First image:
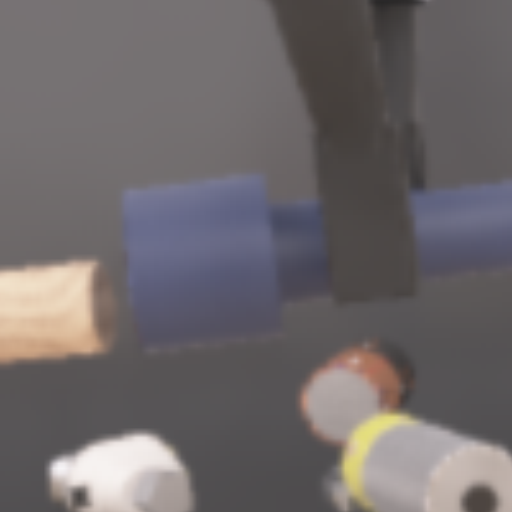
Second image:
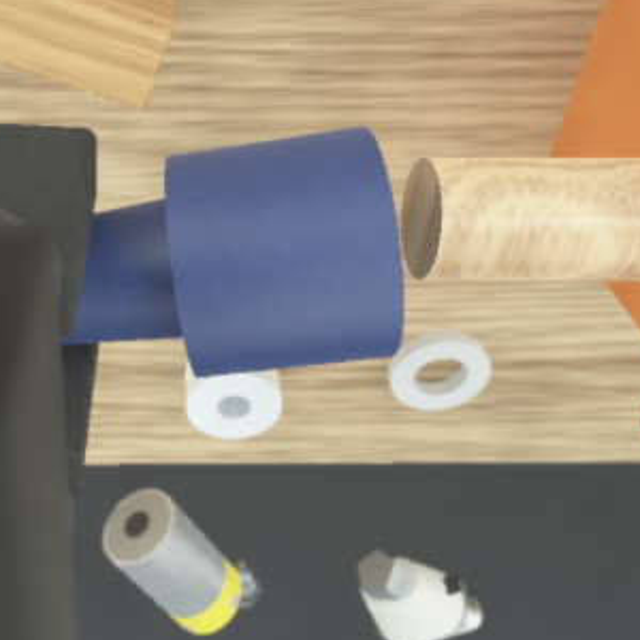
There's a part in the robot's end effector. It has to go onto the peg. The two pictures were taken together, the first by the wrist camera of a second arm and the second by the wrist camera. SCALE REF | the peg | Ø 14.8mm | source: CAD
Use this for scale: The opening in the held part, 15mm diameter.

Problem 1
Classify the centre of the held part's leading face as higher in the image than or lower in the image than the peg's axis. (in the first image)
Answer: Higher
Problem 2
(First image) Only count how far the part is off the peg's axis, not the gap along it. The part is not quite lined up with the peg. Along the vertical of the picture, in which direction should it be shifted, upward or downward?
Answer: Downward
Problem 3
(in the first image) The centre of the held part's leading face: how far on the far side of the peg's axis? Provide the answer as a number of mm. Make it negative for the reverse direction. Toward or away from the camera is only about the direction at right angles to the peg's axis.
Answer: -0.6
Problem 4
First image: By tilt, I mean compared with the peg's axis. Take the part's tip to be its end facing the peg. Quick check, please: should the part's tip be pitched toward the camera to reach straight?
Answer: No
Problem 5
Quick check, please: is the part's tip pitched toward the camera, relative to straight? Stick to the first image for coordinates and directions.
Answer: Yes
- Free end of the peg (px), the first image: (102, 305)
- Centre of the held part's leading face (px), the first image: (134, 272)
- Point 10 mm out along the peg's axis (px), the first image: (161, 299)
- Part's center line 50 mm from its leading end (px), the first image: (445, 234)
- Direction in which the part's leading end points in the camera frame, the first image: [-0.98, 0.13, 0.14]
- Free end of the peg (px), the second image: (419, 219)
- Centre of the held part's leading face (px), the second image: (377, 241)
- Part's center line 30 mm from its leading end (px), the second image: (124, 274)
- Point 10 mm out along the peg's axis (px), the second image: (337, 218)
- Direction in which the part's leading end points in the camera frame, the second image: [0.98, -0.13, -0.13]
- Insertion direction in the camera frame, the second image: [1.00, 0.01, -0.02]
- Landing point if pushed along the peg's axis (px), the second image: (431, 242)
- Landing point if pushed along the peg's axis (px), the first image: (98, 276)
